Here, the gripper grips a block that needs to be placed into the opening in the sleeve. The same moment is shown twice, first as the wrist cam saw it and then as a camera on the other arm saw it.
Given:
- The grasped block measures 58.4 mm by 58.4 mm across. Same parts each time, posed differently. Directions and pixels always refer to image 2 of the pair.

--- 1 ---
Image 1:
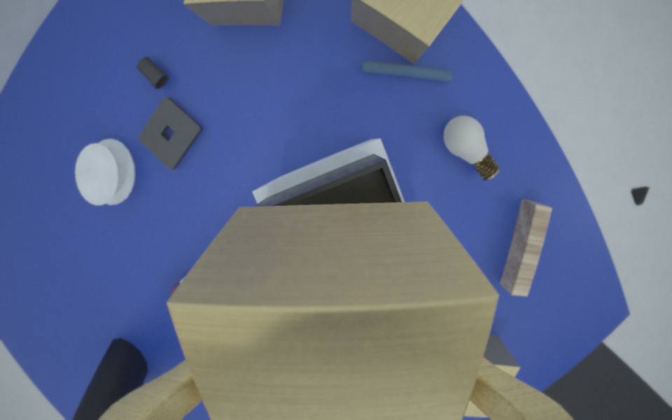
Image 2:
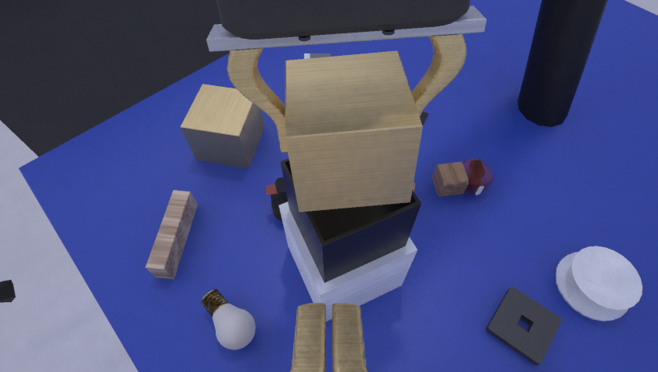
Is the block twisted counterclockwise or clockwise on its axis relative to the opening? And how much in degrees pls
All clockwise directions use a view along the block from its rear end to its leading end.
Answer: Clockwise, 21°
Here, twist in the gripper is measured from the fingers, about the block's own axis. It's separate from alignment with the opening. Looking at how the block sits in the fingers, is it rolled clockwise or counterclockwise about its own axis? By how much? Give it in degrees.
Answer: Counterclockwise, 2°
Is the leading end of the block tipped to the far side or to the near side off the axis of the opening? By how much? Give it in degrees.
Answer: Near side, 8°
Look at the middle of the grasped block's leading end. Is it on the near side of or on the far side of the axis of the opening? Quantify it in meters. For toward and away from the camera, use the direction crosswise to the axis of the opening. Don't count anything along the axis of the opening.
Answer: 0.000 m
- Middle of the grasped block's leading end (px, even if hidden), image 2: (348, 167)
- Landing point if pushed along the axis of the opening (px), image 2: (348, 181)

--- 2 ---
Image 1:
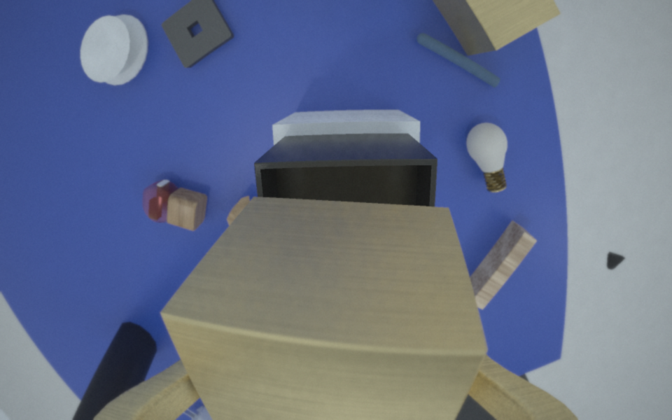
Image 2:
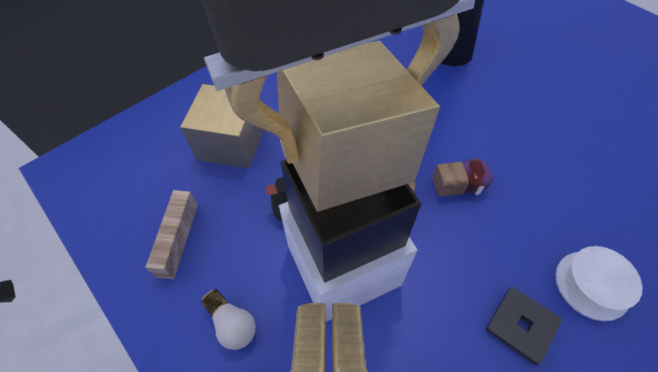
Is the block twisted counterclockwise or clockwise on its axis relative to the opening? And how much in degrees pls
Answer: Clockwise, 2°
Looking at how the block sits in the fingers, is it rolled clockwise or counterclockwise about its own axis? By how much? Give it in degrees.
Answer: Counterclockwise, 1°
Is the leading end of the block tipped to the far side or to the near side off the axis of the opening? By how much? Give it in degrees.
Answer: Near side, 8°
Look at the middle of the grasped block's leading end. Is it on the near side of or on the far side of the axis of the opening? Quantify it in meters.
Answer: Far side, 0.005 m
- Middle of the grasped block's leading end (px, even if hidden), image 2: (344, 159)
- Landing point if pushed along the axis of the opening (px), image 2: (344, 174)

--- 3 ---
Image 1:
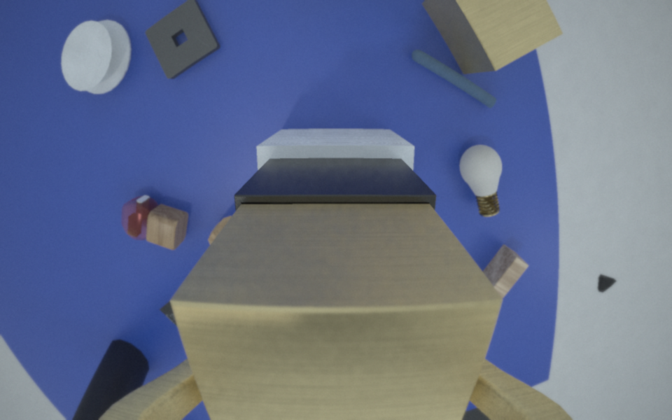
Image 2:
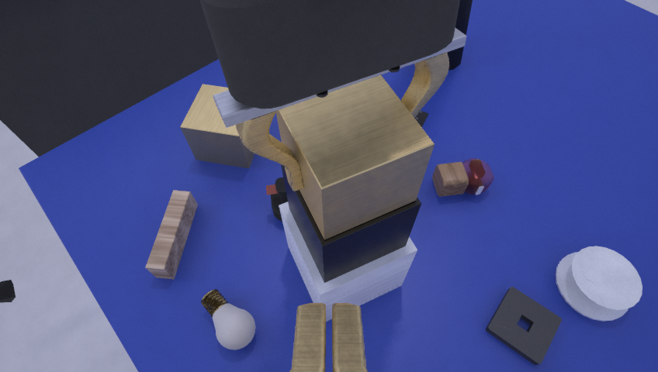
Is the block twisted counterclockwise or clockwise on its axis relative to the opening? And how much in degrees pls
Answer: 0°
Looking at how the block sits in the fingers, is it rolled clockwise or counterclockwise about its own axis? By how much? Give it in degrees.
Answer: 0°
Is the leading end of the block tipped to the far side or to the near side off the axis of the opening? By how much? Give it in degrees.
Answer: 0°
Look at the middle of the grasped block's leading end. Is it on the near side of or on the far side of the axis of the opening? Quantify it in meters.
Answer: 0.000 m
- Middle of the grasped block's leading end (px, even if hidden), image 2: (348, 181)
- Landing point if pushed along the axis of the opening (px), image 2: (348, 181)

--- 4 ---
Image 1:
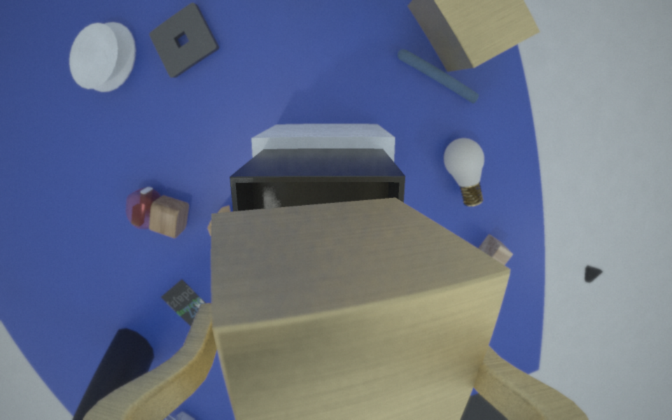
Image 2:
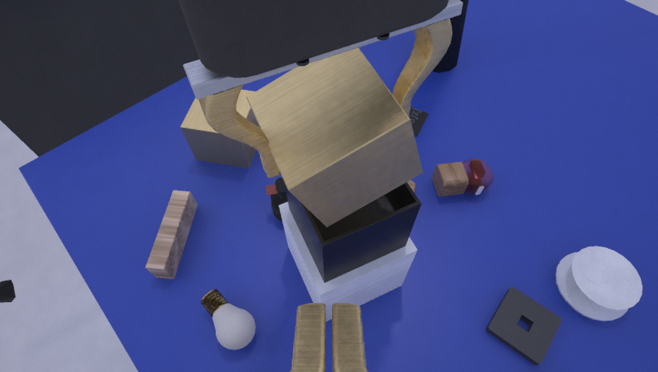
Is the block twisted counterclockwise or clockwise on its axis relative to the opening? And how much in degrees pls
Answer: Clockwise, 1°
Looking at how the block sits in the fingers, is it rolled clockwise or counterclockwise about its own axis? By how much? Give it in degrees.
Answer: Clockwise, 1°
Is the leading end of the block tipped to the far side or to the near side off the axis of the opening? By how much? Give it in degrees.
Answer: Far side, 10°
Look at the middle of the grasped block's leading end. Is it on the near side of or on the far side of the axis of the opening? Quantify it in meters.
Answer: Far side, 0.002 m
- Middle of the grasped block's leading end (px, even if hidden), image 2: (351, 159)
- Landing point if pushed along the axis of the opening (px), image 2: (349, 178)
